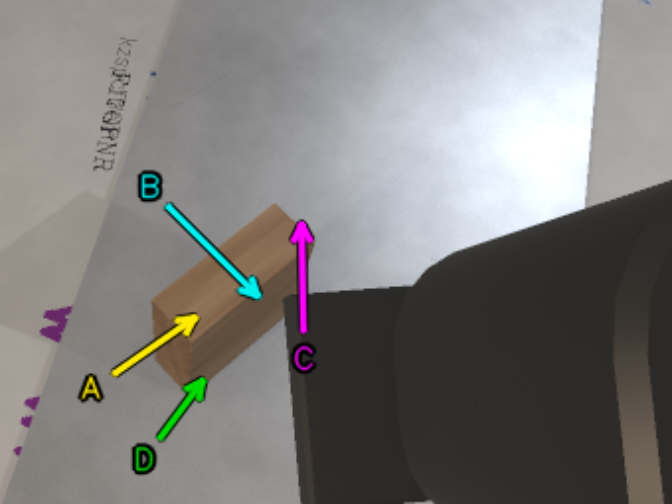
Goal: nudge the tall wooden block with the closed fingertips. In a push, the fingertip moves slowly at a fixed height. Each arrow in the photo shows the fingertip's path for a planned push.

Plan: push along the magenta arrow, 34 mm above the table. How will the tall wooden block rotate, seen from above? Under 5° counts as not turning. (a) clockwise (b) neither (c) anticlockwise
c
